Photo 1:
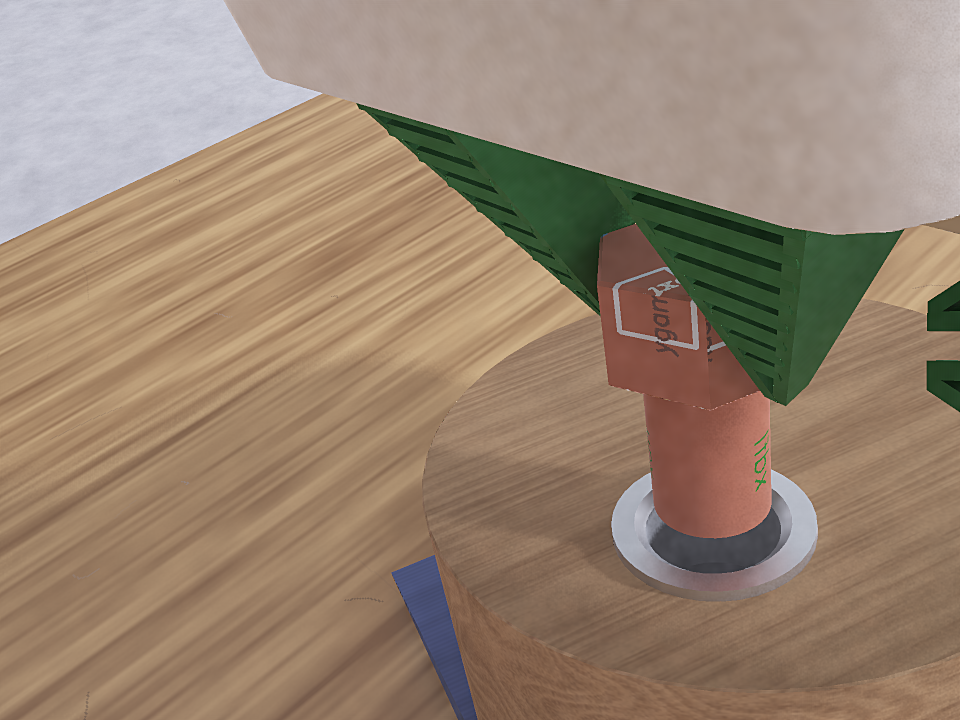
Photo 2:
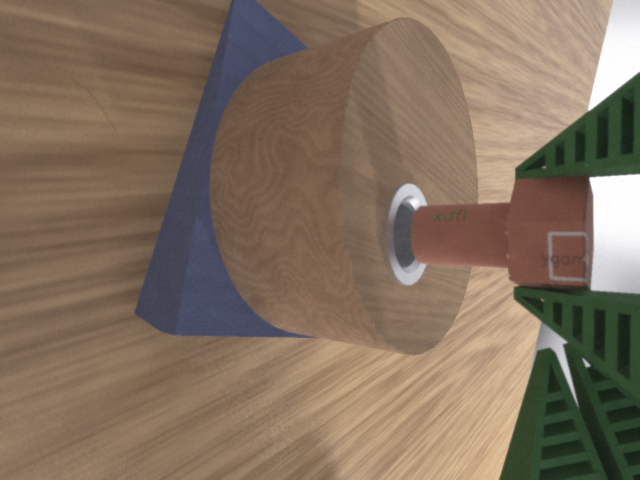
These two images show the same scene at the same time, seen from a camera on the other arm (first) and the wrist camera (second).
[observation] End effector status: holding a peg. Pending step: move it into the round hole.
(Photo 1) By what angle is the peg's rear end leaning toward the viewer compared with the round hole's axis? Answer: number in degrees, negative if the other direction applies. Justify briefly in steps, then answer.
If it were straight, the peg would be seen about 50° from end-on
It's seen about 50° from end-on
Its rear end leans 50 - 50 = 0°
Answer: 0
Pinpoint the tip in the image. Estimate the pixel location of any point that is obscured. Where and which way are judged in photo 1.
(711, 499)
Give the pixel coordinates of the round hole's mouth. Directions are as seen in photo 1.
(711, 519)
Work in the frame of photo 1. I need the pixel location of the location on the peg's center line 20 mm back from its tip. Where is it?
(705, 390)
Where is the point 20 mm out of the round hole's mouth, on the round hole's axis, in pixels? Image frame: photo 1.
(704, 413)
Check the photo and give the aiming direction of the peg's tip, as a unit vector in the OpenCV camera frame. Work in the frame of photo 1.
[0.17, 0.85, 0.50]
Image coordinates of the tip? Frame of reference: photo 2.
(423, 234)
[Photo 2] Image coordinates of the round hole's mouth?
(411, 234)
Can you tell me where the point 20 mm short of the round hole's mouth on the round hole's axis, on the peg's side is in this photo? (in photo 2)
(477, 234)
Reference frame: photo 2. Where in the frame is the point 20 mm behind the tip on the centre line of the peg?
(492, 235)
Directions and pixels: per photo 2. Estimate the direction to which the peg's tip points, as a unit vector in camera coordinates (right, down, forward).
[-0.80, -0.02, 0.60]
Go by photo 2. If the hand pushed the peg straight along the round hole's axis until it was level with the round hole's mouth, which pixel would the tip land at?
(411, 234)
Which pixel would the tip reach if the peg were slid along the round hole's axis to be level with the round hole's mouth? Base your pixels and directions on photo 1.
(712, 518)
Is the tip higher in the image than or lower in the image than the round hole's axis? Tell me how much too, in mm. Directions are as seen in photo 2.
0.0 mm
